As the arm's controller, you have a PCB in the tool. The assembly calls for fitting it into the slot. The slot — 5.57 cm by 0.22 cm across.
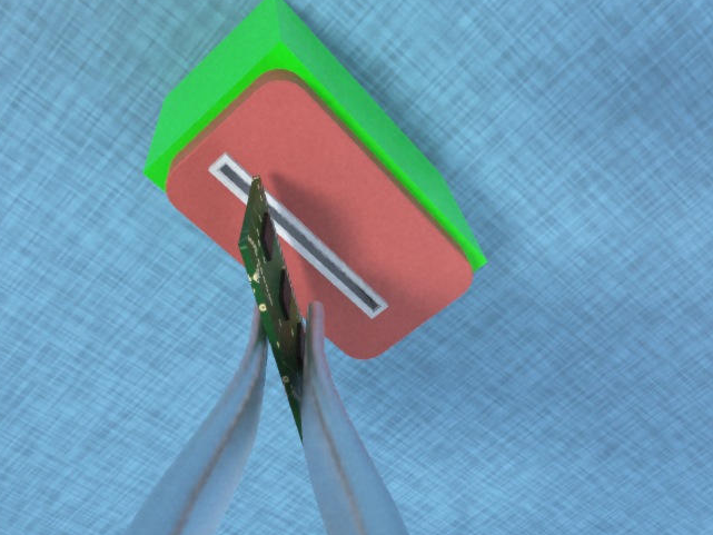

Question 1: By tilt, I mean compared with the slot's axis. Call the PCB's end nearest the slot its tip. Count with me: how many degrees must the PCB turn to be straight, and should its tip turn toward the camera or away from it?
6 degrees, toward the camera.

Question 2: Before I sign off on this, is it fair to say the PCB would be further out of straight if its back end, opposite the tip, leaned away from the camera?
No

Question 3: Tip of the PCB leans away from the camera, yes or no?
Yes

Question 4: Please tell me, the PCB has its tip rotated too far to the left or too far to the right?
Too far to the right.

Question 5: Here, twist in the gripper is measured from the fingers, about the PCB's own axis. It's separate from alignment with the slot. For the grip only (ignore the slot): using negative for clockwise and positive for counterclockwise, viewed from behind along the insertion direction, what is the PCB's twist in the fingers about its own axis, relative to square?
19°

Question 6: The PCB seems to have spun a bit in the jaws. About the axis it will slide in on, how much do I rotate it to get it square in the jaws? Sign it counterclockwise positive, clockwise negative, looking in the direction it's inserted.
-19°

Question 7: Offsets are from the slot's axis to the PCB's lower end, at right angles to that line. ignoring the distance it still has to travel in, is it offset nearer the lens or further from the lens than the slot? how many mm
further from the lens, 5 mm

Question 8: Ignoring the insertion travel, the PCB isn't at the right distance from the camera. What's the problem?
It's too far from the camera.

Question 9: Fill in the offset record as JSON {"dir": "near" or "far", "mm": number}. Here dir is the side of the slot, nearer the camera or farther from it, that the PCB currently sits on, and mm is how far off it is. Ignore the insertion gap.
{"dir": "far", "mm": 5}

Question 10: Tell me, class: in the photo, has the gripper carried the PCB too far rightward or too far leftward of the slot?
It has carried it too far leftward.

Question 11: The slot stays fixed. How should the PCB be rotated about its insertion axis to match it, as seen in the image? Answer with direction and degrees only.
counterclockwise 28 degrees

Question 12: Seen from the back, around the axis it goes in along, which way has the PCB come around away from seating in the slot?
Clockwise
